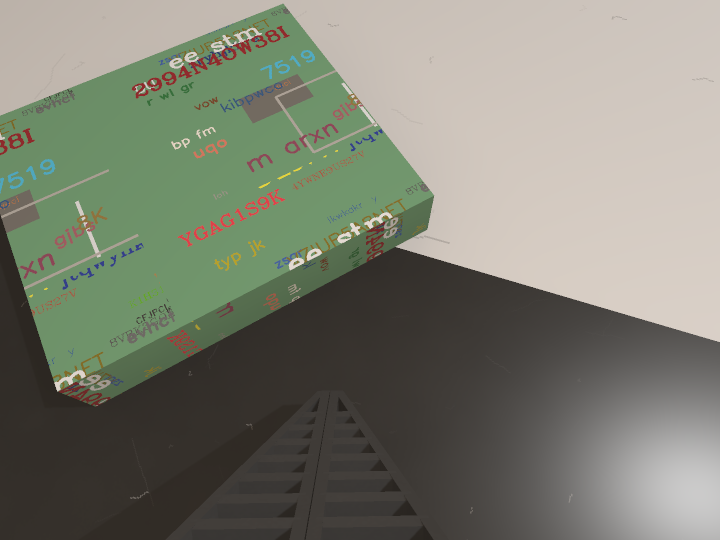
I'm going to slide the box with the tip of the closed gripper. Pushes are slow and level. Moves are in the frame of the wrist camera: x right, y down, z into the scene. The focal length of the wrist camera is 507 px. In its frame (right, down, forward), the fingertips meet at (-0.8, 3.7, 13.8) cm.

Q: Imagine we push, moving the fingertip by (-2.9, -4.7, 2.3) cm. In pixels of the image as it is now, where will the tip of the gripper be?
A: (242, 237)

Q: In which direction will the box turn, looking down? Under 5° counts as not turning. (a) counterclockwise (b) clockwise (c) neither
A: c

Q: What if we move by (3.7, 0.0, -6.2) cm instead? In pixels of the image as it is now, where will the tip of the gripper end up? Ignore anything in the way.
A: (551, 516)
